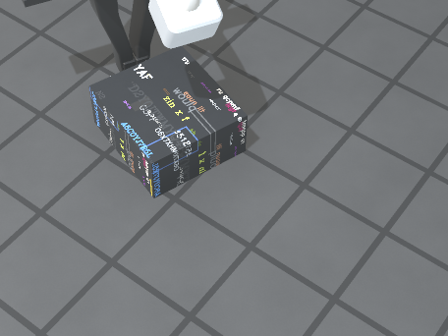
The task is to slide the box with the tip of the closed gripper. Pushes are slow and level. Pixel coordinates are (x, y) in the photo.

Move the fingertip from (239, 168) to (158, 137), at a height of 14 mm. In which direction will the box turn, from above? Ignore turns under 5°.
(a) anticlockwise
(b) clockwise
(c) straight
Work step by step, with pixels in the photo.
In the photo, it goes mostly left.
The center of mass is at (168, 118).
The push's line passes below the center of mass.
Pushing left, below the center of mass, turns it clockwise.
Answer: b
